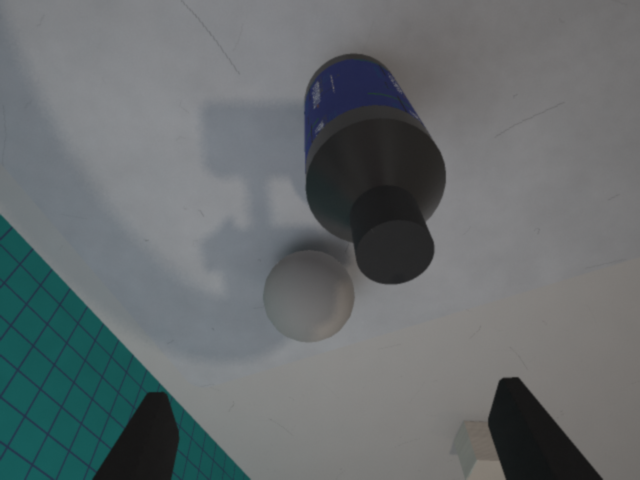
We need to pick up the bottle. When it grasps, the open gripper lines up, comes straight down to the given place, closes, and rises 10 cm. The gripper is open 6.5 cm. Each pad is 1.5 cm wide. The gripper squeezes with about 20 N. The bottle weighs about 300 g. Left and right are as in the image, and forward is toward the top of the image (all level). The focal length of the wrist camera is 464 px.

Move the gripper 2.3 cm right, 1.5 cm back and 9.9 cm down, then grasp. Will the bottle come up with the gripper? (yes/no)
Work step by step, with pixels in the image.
Open fingertips: (294, 220) and (457, 214)
Their height above the table: 14.7 cm
Way in: clear.
The fingers overlap it by 2.5 cm from their tips.
Width at the pads: 2.8 cm
Once gripped, the pads press on it head-on.
Weight: about 300 g
Center of mass: (363, 144), 0.0 cm horizontally from the middle of where it's gripped
The pads can hold that.
Answer: yes
